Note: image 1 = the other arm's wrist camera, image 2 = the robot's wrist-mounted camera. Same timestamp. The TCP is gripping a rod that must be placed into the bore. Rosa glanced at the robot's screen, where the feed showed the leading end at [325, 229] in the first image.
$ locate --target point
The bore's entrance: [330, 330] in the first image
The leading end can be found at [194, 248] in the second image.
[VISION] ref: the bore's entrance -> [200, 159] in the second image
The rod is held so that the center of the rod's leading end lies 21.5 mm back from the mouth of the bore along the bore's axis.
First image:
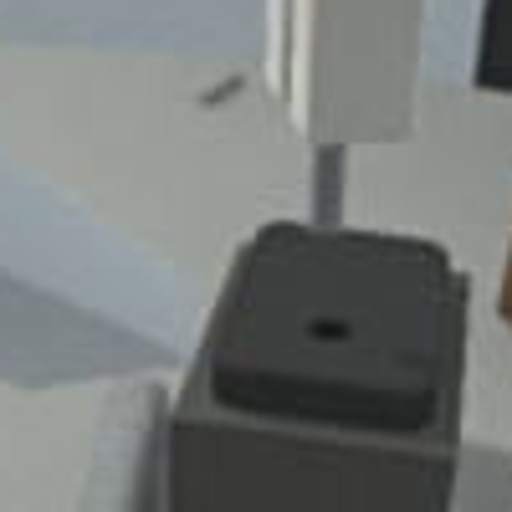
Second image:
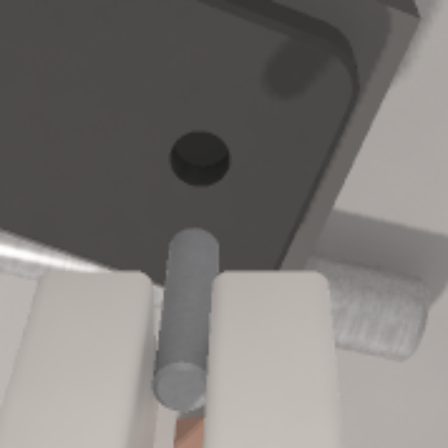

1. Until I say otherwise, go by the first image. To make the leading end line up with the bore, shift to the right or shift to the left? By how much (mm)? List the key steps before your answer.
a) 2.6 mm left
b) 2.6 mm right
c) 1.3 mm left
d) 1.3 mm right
Leading end at [325, 229], bore at [330, 330]
Gap along the axis ≈ 21.5 mm
Pushed straight in, it lands at [316, 331]
Its miss has a component of 13.9 px to the left
Scale that way ≈ 5.37 px/mm
Offset = 13.9 / 5.37 = 2.6 mm
Answer: b

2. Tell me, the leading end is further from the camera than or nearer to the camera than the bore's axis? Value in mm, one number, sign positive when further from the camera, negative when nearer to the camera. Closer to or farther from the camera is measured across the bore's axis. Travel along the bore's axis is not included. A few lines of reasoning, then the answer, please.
The first image: leading end at [325, 229], bore at [330, 330]
The second image: leading end at [194, 248], bore at [200, 159]
Let g be the gap along the axis, d the offset away from the first image's camera, and s the offset to the right in the first image
s ≈ -2.6 mm
In the first image it looks 18.0 mm out along the axis: 0.86 g + 0.51 d = 18.0
In the second image it looks 0.5 mm across the axis (right is positive): -0.98 d + 0.18 s = 0.5
Solving: g = 21.5 mm, d = -1.0 mm
Answer: -1.0
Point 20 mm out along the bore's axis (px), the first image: [339, 235]
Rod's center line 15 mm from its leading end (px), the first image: [329, 153]
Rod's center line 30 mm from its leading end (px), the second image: [182, 388]
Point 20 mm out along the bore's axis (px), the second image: [193, 222]
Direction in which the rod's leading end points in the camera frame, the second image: [0.00, -0.48, 0.88]
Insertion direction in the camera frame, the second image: [0.00, -0.45, 0.89]
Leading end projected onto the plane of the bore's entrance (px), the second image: [201, 177]

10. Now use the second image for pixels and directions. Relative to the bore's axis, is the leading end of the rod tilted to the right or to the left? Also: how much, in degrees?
0°

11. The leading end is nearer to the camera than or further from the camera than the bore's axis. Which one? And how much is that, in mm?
Further, 2.7 mm
